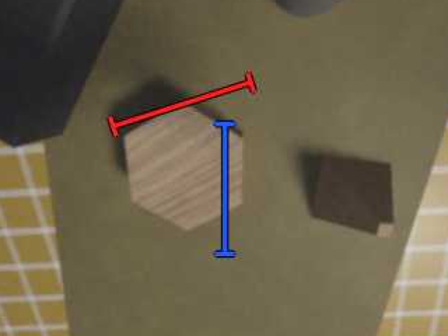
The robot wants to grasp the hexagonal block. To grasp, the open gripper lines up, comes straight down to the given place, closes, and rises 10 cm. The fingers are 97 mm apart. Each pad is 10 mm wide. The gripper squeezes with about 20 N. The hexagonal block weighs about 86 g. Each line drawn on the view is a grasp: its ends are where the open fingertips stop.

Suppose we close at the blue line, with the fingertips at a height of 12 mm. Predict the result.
A finger hits the hexagonal block on the way in.
